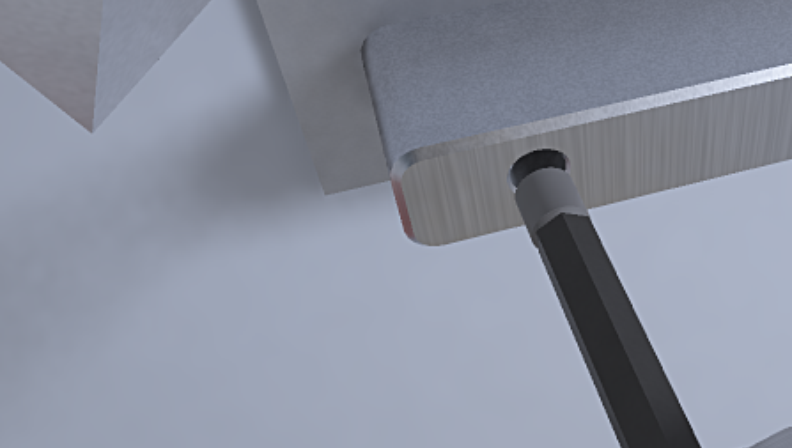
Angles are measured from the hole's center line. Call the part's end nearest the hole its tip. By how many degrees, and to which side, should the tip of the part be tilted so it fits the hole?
3° to the right

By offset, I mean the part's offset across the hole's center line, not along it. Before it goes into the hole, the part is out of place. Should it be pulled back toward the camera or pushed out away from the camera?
Pushed out

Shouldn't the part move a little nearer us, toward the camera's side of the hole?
No

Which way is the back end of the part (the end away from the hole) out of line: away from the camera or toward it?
Toward it

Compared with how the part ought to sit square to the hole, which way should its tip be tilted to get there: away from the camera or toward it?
Toward it

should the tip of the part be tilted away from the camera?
no
